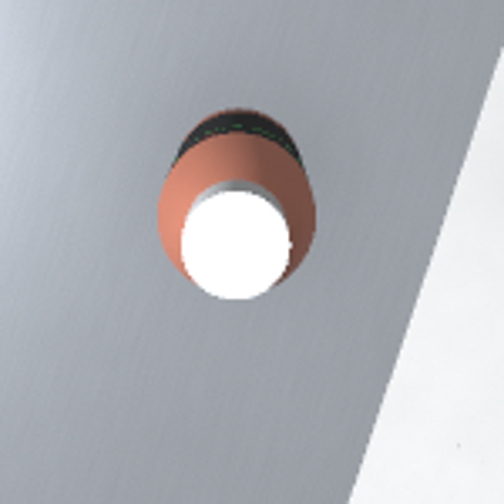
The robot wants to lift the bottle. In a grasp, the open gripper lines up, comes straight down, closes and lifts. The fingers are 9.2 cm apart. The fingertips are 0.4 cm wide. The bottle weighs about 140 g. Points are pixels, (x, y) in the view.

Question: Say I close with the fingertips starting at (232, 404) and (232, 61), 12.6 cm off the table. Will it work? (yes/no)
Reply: yes
